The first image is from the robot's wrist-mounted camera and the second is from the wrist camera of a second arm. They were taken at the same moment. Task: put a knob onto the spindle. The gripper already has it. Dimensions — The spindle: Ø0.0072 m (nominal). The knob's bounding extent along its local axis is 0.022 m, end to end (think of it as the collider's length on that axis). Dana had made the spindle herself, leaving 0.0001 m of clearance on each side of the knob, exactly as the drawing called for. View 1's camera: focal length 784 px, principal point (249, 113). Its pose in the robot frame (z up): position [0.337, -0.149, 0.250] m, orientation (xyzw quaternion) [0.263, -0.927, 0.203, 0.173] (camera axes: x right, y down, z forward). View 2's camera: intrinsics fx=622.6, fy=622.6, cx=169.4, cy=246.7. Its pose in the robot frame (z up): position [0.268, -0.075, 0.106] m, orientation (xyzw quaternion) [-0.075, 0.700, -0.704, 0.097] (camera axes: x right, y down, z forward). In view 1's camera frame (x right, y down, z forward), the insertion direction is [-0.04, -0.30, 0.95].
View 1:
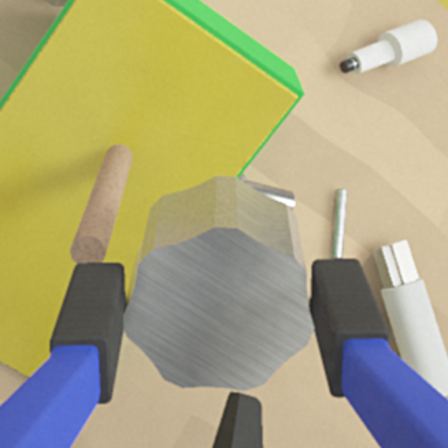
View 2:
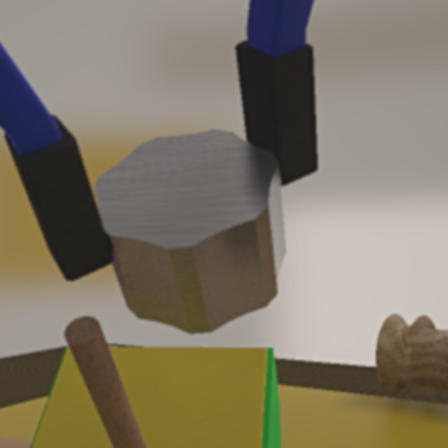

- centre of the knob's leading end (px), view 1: (220, 252)
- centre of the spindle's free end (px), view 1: (87, 252)
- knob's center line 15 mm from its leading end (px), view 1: (219, 292)
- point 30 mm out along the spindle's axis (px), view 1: (60, 337)
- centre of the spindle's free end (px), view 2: (82, 329)
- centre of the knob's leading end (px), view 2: (201, 268)
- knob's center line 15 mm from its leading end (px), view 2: (189, 211)
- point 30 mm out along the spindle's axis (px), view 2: (31, 206)
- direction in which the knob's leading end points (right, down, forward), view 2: [0.19, 0.73, 0.66]
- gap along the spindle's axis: 0.7 mm
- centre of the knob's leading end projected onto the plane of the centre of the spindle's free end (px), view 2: (202, 271)
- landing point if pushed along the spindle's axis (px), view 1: (220, 250)

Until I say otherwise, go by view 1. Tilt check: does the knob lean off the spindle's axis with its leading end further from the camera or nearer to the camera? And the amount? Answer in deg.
2 deg nearer

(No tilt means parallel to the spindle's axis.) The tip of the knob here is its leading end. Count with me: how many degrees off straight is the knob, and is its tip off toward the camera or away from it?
2 degrees, toward the camera.

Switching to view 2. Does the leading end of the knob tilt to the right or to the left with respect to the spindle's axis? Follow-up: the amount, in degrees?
1 deg right

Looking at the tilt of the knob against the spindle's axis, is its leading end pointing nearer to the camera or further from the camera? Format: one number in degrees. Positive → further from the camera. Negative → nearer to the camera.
2

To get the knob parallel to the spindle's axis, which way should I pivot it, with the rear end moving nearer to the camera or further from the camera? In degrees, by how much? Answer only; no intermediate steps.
2 deg further

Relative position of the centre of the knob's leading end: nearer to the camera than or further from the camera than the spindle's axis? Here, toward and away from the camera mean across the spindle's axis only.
further

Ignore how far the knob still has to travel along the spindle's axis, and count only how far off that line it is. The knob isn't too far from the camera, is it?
Yes, it is.
